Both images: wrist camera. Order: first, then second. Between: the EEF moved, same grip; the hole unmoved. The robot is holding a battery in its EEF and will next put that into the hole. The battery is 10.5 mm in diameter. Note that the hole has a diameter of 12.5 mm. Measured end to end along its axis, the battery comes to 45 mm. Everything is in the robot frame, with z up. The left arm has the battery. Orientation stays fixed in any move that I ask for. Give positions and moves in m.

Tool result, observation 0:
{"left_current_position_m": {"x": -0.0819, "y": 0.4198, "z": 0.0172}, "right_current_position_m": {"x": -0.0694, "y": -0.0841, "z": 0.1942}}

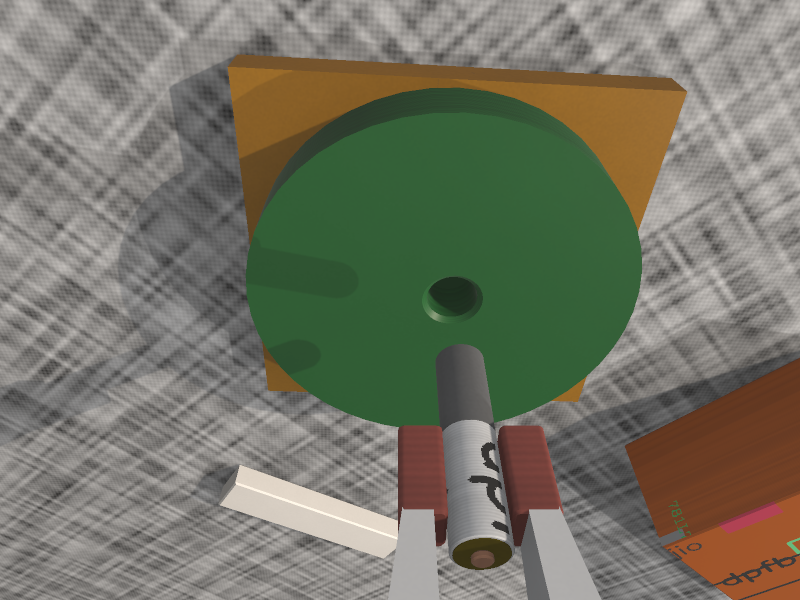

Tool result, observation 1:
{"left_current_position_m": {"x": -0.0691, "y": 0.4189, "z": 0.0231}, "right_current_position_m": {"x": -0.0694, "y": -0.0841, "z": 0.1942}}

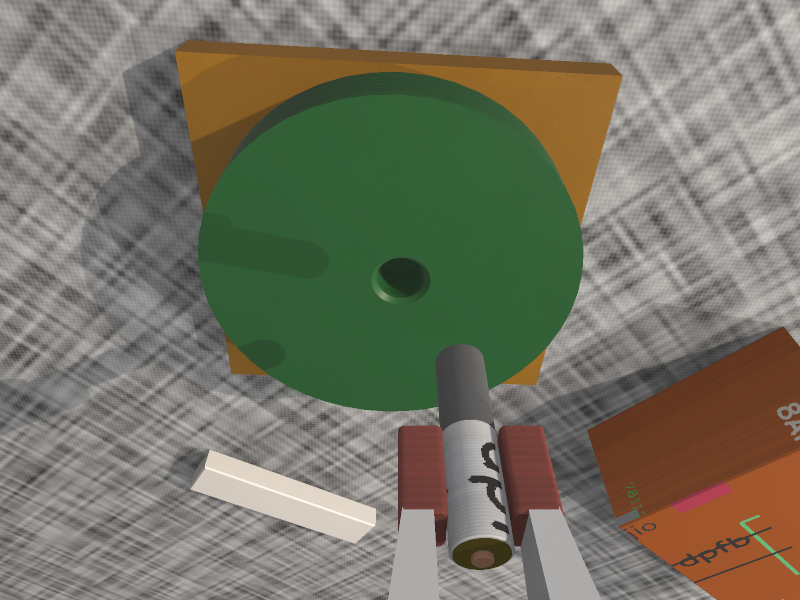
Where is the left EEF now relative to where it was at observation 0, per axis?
{"x": 0.0128, "y": -0.0009, "z": 0.0059}
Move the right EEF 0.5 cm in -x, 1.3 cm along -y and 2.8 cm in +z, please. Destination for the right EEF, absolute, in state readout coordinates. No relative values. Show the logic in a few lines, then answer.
Now at {"x": -0.0694, "y": -0.0841, "z": 0.1942}
Move by {"x": -0.0050, "y": -0.0130, "z": 0.0280}
x: -0.0694 - 0.0050 = -0.0744
y: -0.0841 - 0.0130 = -0.0971
z: 0.1942 + 0.0280 = 0.2222
Answer: {"x": -0.0744, "y": -0.0971, "z": 0.2222}
